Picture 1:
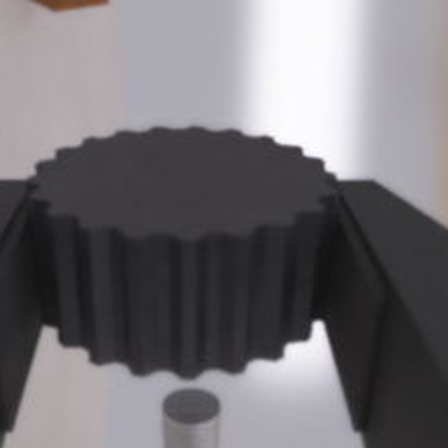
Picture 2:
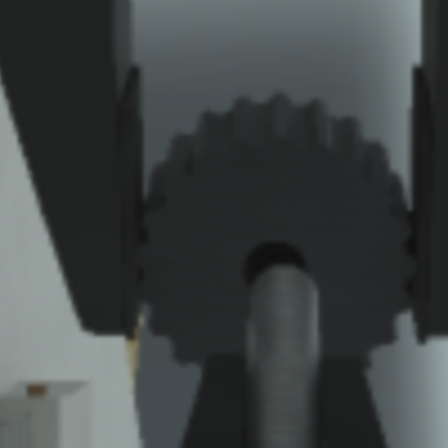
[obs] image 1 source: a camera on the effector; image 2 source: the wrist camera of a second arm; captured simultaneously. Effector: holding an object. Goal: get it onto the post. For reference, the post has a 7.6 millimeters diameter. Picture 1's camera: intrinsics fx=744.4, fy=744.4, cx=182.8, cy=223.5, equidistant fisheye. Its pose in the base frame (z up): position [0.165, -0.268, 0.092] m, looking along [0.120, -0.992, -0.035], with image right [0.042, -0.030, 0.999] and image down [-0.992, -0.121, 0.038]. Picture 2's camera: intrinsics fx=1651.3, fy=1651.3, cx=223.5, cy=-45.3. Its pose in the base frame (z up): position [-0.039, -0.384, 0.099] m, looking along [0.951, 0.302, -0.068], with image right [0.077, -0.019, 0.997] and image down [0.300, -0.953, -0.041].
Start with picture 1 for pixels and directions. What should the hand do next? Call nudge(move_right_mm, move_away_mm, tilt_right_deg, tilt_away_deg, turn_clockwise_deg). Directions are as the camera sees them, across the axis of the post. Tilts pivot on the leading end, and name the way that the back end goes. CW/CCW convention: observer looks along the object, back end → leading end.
nudge(1.2, -3.7, 0, 0, 0)
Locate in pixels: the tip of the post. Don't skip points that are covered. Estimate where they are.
(191, 405)
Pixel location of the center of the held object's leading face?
(182, 293)
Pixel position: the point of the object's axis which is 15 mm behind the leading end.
(182, 180)
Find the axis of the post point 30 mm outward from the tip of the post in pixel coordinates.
(192, 189)
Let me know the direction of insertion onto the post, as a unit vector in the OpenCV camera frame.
[0.00, 0.91, 0.42]
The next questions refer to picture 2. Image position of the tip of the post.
(284, 296)
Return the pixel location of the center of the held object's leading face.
(274, 270)
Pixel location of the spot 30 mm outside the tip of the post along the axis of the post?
(284, 194)
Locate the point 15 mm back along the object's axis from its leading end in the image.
(275, 221)
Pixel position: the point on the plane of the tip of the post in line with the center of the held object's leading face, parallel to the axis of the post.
(274, 325)
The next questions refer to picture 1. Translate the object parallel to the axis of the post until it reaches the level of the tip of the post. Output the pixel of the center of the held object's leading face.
(182, 388)
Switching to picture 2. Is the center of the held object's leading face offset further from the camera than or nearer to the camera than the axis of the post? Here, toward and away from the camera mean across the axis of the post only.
Further
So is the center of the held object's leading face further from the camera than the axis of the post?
Yes
